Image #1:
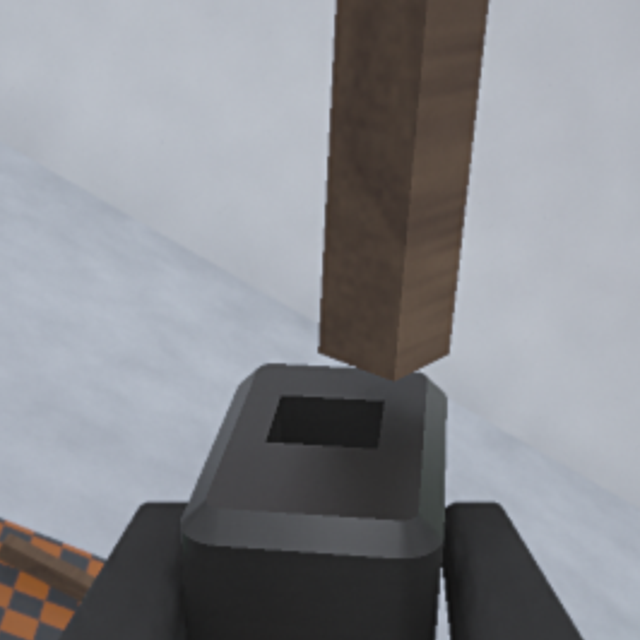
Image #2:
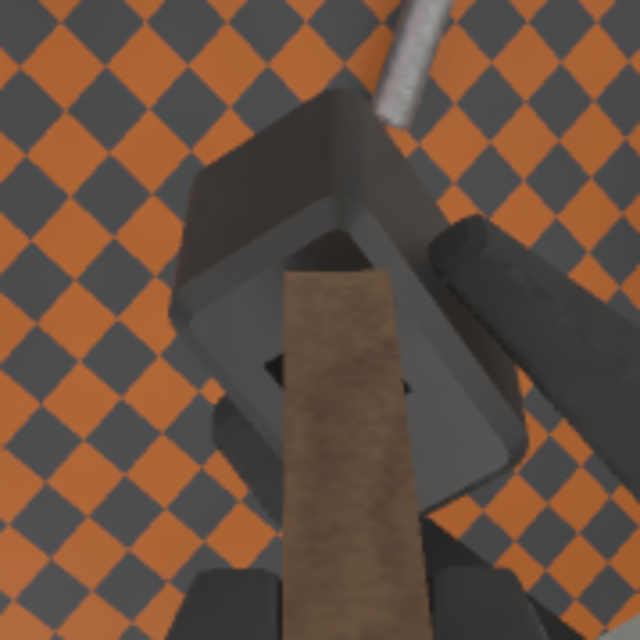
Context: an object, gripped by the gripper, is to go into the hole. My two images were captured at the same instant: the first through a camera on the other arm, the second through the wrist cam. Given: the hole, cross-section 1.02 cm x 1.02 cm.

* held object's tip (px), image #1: (384, 354)
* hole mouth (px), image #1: (327, 420)
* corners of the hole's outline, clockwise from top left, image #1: (281, 395), (384, 401), (377, 449), (265, 442)
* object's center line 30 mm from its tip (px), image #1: (410, 24)
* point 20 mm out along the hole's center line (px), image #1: (330, 210)
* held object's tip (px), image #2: (337, 318)
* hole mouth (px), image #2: (338, 377)
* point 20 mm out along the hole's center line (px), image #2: (337, 497)
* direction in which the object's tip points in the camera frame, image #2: [-0.05, -0.56, 0.83]
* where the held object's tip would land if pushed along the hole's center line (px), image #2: (338, 297)
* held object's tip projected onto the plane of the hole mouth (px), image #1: (382, 392)
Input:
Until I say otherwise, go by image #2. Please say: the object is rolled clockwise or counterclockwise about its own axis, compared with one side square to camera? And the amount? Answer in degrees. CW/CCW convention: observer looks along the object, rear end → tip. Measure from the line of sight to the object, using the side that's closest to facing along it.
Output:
clockwise, 2.0 degrees
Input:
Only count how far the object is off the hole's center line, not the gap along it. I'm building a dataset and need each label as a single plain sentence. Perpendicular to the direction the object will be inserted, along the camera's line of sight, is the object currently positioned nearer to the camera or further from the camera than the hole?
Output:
It is positioned nearer to the camera.
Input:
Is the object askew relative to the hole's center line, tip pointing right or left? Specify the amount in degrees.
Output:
left, 1.6 degrees
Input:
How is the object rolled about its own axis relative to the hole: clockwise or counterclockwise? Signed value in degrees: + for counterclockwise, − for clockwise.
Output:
-33.4
